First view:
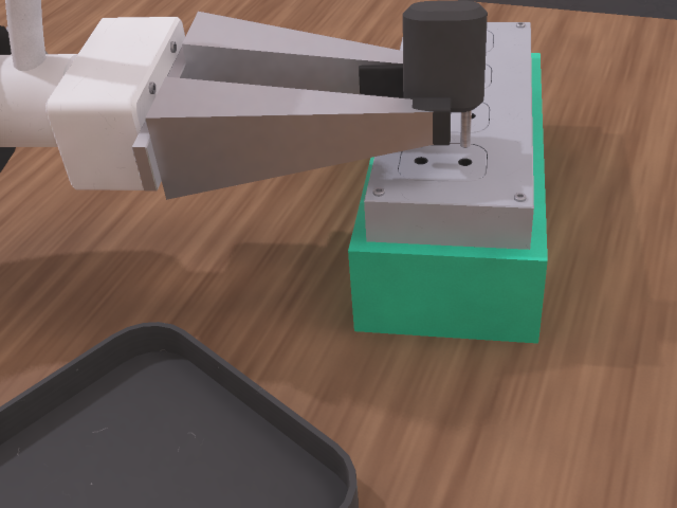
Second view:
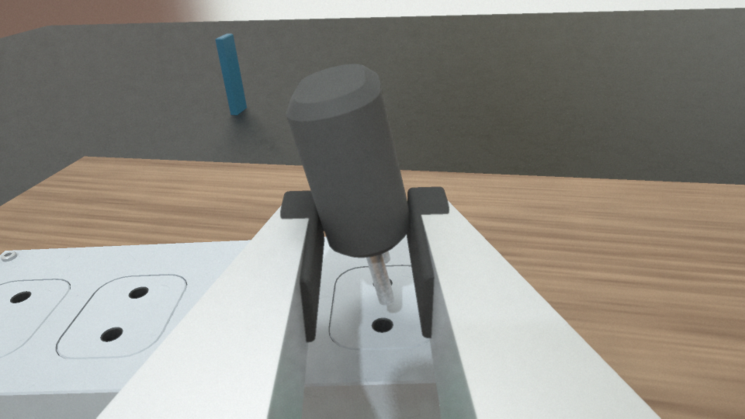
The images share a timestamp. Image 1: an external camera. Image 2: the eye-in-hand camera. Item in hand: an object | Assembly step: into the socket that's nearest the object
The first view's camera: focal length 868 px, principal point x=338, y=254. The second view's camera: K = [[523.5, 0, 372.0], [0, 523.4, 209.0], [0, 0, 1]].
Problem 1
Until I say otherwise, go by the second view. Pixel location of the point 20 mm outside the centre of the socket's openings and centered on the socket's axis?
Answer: x=378, y=247
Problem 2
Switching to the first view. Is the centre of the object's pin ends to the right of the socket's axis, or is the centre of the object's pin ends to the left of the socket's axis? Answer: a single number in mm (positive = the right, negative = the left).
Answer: -0.1
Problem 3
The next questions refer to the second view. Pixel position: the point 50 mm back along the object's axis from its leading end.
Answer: x=341, y=119
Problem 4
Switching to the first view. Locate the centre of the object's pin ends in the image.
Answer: x=442, y=146
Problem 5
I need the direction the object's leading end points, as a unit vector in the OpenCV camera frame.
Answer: [0.05, 0.87, 0.50]
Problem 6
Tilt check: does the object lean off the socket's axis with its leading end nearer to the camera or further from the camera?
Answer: nearer
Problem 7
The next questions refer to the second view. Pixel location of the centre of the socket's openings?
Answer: x=382, y=303
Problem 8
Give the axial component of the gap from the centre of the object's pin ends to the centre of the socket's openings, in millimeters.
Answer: 8.5 mm
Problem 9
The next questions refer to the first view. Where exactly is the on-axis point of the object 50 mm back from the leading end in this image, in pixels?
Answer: x=444, y=29
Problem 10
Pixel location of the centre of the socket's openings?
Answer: x=442, y=161
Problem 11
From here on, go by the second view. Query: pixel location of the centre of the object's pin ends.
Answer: x=385, y=280
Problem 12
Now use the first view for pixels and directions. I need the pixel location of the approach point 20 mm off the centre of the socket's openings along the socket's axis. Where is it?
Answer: x=443, y=121
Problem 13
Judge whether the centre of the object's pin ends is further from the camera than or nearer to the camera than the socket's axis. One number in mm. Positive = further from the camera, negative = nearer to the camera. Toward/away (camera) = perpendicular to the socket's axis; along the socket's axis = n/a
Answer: -1.3
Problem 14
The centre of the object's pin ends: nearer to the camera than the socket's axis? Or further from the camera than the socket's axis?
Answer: nearer
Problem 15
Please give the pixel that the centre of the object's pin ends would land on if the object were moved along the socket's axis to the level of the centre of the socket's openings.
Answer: x=442, y=163
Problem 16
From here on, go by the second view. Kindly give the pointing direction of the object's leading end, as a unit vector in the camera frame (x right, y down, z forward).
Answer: [0.23, 0.84, 0.48]
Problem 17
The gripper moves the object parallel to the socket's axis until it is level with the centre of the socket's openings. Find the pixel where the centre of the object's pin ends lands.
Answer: x=386, y=303
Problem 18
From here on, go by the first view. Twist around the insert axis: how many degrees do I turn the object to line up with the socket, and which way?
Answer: 3°, clockwise
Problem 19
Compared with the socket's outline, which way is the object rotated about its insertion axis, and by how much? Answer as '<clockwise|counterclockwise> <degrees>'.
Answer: counterclockwise 3
